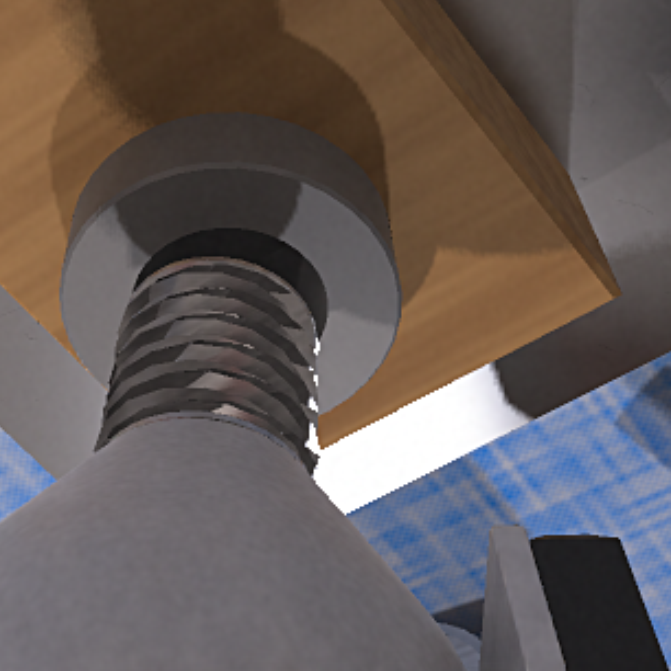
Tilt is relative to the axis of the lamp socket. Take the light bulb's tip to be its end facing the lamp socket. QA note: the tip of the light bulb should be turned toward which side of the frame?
Left
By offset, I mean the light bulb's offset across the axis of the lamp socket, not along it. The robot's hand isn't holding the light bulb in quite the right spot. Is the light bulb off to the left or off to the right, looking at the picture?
It's off to the left.
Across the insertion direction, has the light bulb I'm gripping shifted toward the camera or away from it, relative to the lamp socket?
It has shifted toward the camera.
